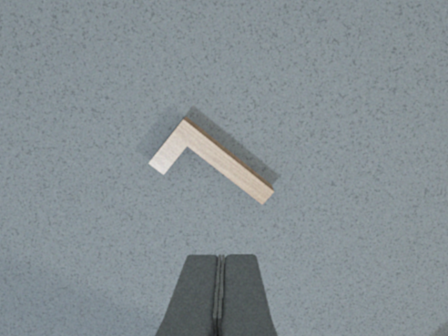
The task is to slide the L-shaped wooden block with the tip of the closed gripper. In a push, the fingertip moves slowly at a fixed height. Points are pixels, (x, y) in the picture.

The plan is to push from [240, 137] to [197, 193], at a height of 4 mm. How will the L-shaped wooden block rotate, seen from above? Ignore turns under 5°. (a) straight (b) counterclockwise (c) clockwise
c
